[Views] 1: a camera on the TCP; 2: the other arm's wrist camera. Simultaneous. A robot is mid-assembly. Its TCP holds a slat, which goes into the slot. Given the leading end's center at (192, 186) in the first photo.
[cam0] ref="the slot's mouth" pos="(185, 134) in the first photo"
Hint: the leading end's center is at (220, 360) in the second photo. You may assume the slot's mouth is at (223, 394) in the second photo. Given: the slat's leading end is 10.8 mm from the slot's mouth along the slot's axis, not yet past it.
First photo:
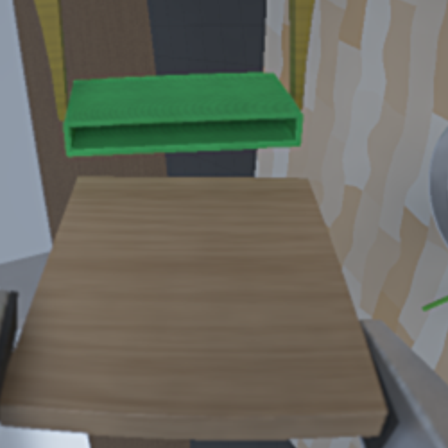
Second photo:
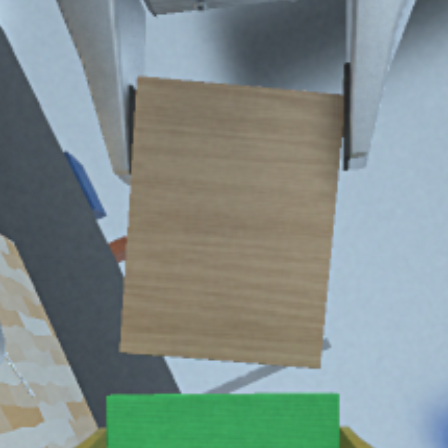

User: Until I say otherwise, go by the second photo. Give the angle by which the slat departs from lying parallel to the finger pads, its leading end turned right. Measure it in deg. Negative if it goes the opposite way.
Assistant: -5.6
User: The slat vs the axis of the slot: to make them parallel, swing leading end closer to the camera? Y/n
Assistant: yes
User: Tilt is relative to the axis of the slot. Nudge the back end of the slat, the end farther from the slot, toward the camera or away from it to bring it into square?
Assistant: Away from it
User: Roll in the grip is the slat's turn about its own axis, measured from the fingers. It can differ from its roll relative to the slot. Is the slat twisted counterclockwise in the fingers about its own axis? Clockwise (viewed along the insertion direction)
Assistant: yes
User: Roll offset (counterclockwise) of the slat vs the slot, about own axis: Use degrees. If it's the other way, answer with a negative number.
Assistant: -0.3
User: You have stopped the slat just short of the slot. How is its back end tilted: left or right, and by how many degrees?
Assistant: Right, 5.2°
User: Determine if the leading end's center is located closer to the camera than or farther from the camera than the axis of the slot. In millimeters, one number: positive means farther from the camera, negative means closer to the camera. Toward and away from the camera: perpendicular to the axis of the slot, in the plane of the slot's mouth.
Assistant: 11.6
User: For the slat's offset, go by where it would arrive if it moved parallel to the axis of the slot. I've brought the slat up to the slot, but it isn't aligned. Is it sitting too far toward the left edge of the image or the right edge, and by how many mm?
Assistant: The left edge, 0.8 mm
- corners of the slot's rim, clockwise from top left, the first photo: (70, 128), (297, 119), (295, 141), (72, 150)
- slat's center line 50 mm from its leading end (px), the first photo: (193, 293)
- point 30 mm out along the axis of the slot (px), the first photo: (196, 184)
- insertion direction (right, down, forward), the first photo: [0.05, -0.48, 0.88]
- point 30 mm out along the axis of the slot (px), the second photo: (222, 298)
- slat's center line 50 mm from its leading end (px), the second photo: (232, 208)
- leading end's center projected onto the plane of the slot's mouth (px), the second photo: (221, 392)
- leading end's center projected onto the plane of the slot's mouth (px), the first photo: (189, 169)
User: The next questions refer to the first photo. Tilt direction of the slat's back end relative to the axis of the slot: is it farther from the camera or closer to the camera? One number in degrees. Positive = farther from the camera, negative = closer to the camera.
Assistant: -3.3
